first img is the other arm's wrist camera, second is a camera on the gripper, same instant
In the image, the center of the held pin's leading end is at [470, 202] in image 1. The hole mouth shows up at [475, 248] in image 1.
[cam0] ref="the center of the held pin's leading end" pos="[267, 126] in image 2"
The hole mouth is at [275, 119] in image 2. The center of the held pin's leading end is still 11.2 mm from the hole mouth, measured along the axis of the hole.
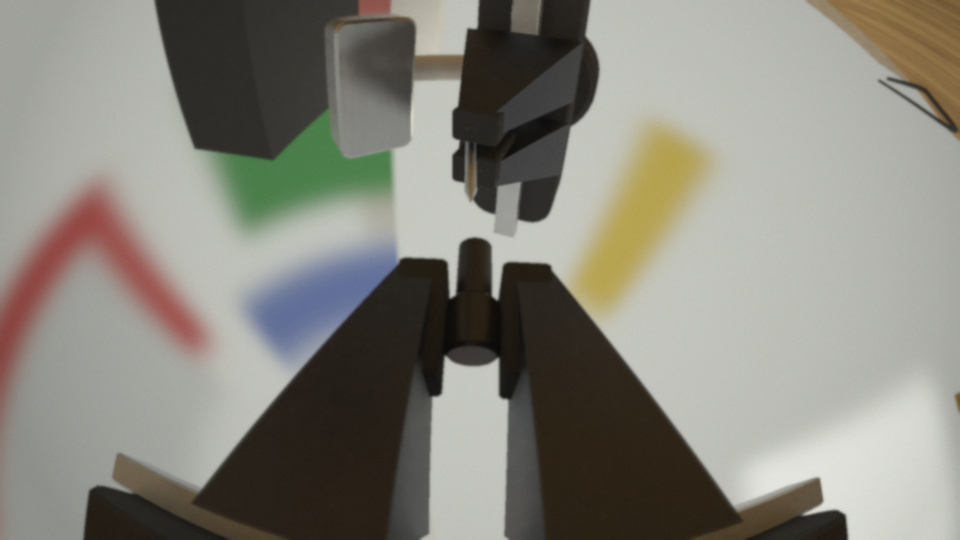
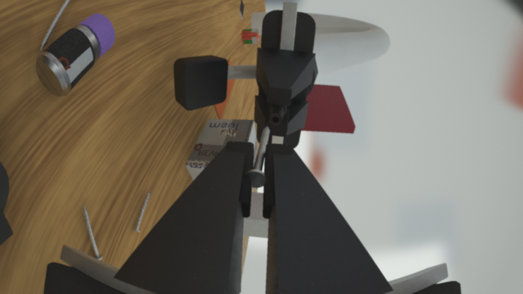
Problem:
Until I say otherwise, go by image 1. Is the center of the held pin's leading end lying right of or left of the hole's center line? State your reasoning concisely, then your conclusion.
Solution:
Tip at [470, 202], hole at [475, 248]
Gap along the axis ≈ 11.2 mm
Pushed straight in, it lands at [468, 239]
Its miss has a component of 7.4 px left
Scale that way ≈ 4.96 px/mm
Offset = 7.4 / 4.96 = 1.5 mm
So: left
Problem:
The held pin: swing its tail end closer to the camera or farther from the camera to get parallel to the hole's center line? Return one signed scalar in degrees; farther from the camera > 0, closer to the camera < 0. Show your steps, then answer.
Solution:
Tip at [470, 202]
20 mm back along its center line: [470, 154]
If it were straight, that would be at [473, 152]
The difference has a component of 2.1 px farther from the camera
At about 3.13 px/mm, that's 2.1 / 3.13 = 0.7 mm
Its tail end leans asin(0.7 / 20) = 2° that way, so its tip points closer to the camera
So: -2
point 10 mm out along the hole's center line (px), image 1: [476, 214]
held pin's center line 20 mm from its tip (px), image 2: [261, 150]
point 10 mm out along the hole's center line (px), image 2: [273, 129]
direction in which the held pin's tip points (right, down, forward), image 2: [0.10, -0.50, 0.86]
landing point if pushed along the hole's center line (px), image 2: [270, 116]
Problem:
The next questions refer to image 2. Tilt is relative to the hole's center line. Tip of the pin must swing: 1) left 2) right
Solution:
2
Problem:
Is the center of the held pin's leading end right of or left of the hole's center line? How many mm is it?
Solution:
2.9 mm left
